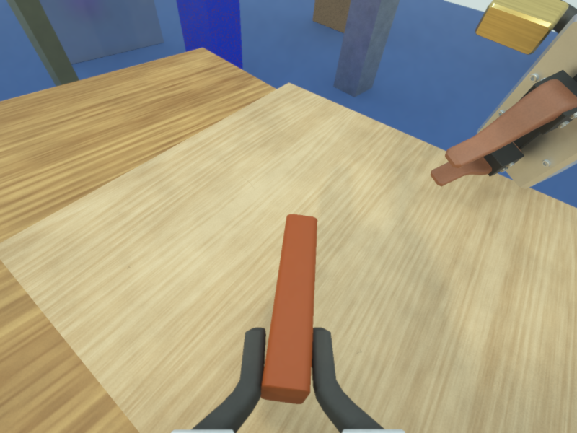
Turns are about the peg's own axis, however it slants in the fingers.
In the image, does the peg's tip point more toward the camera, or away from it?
Away
